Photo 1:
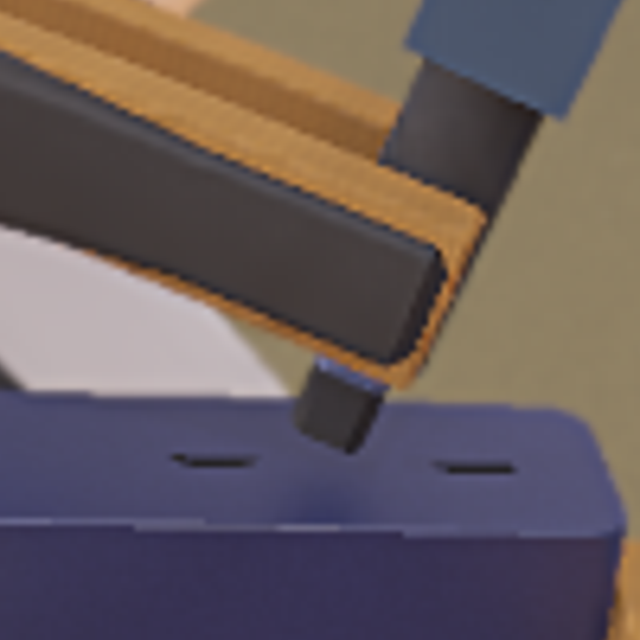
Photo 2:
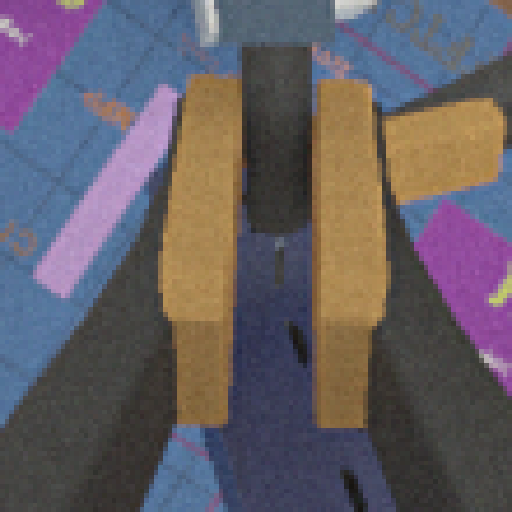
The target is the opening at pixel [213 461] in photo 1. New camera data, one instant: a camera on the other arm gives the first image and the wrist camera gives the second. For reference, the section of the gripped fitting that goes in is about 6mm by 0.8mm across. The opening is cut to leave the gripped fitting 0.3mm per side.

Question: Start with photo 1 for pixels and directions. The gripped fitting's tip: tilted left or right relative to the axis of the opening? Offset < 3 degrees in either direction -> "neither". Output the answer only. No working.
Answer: Left

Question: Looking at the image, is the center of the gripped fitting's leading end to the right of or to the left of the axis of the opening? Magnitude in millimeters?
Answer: Right, 8.0 mm

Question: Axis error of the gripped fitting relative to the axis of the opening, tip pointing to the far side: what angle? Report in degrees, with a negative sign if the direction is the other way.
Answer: +2

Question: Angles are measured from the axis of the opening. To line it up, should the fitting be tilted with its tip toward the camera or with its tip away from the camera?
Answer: Tilt it 2° with its tip toward the camera.

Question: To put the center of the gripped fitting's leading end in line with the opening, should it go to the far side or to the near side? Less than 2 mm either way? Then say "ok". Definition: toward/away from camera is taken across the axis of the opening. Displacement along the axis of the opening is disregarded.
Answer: ok

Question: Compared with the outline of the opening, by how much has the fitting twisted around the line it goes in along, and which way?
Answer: Clockwise, 17°.

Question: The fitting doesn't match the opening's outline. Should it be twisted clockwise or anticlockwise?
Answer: anticlockwise

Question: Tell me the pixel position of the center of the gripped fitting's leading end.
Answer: (321, 440)

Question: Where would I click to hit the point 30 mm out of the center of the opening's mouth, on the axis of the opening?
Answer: (231, 78)

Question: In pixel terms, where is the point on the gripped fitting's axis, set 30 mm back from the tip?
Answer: (483, 89)

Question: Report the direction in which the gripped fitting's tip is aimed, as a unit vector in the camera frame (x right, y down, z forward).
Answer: [-0.37, 0.75, 0.55]

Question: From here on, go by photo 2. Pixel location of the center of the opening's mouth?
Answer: (298, 342)

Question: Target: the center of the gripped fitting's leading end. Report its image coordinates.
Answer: (280, 276)

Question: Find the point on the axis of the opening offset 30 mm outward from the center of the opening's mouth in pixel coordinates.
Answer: (308, 161)

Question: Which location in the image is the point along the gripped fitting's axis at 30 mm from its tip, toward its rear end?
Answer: (276, 37)

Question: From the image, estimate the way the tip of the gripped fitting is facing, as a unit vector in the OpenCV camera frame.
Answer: [-0.04, 0.88, 0.47]

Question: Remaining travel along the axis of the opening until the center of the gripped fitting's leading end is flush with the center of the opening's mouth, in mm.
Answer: 2.1 mm

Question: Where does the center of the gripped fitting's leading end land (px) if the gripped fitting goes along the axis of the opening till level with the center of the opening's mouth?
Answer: (279, 287)

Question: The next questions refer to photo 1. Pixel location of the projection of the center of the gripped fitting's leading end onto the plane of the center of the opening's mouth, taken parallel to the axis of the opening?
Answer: (319, 464)
